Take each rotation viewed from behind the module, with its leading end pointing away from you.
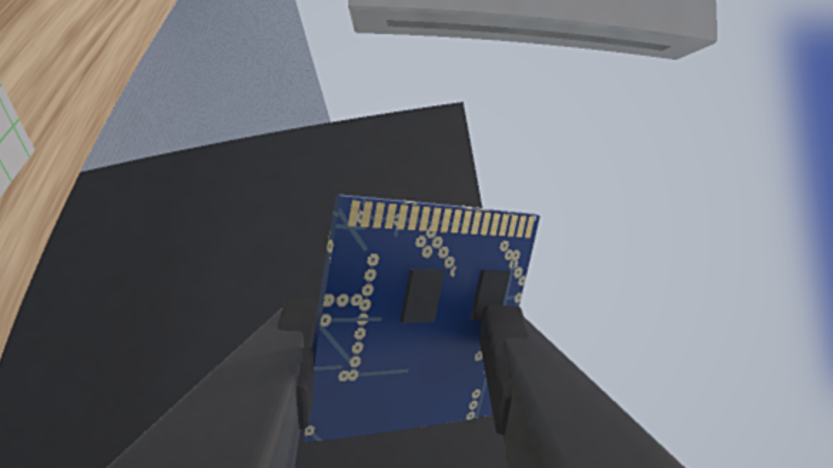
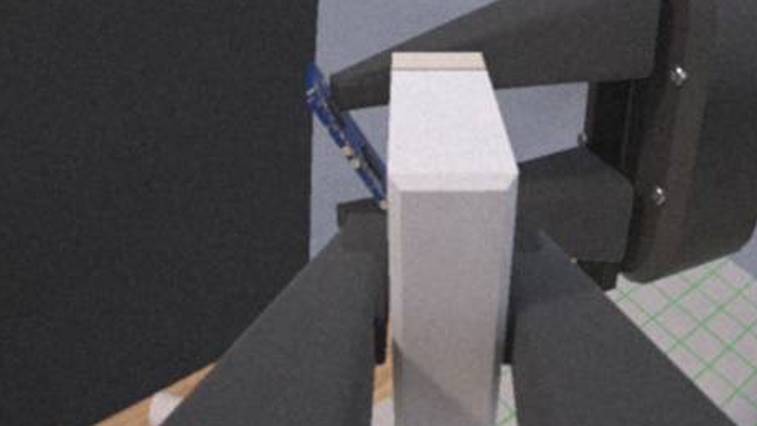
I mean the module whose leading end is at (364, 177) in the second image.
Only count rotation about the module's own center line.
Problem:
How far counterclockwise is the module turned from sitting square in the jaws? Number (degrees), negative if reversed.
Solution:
-31
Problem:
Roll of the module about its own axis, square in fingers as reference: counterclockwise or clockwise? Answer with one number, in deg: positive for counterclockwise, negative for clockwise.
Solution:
-31
